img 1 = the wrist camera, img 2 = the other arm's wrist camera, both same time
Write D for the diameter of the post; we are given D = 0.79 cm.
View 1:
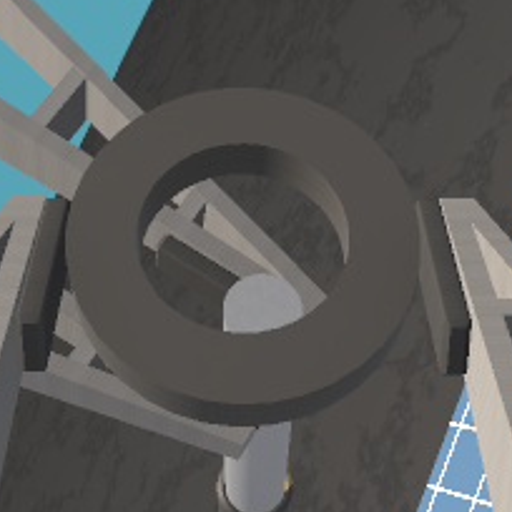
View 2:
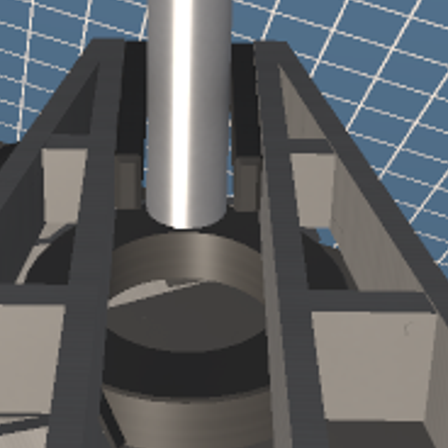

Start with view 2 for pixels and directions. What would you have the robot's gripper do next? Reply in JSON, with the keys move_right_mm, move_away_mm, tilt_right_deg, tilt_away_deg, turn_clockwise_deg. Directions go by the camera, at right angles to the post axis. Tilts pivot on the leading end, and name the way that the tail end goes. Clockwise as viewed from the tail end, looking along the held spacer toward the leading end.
{"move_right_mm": 0.0, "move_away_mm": 2.5, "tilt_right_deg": 0, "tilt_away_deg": 0, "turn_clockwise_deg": 0}
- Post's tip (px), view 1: [262, 310]
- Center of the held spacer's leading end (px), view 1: [241, 262]
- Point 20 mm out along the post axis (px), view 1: [266, 211]
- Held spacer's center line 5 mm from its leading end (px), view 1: [242, 237]
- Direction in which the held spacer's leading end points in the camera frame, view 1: [0.01, 0.57, 0.82]
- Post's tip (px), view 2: [186, 205]
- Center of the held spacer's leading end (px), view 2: [185, 288]
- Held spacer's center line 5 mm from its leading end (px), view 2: [185, 330]
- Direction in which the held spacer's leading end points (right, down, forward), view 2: [0.00, -0.94, -0.33]
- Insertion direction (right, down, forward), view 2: [0.01, -0.95, -0.33]
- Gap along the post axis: 8 mm
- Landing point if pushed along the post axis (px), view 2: [186, 219]
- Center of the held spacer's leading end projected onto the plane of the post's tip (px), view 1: [241, 297]

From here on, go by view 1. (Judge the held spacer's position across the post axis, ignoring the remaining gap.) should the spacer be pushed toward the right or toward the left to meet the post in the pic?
toward the right

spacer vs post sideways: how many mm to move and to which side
2 mm, right
